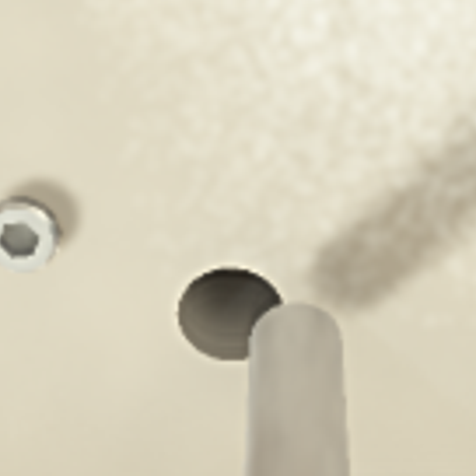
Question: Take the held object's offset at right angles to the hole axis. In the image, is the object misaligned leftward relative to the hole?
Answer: No
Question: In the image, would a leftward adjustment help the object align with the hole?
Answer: Yes
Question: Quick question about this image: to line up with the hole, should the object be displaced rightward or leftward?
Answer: It should be displaced leftward.
